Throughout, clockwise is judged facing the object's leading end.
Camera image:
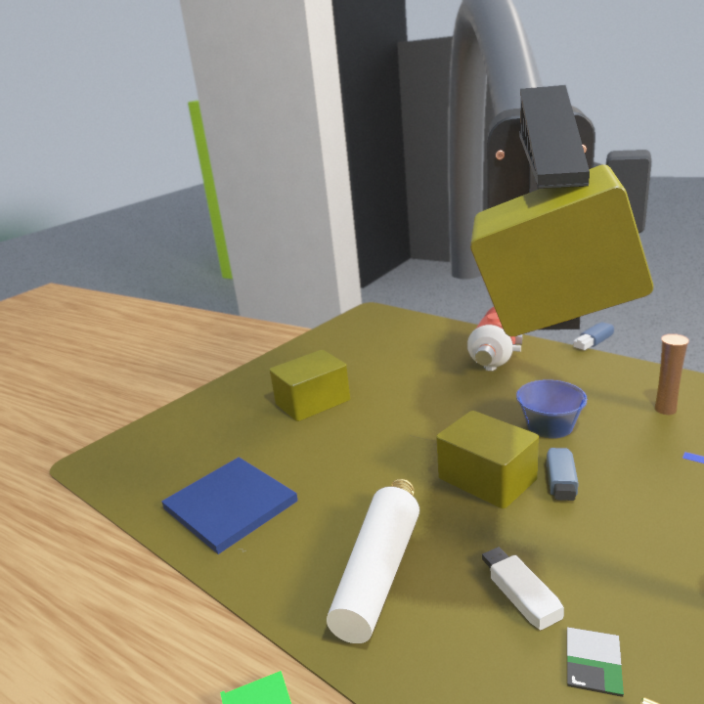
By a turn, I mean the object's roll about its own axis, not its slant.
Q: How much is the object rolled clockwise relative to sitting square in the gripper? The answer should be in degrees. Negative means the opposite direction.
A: -20
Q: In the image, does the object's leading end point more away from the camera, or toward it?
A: toward
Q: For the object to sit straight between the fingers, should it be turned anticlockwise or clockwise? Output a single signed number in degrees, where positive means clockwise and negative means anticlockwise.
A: 20
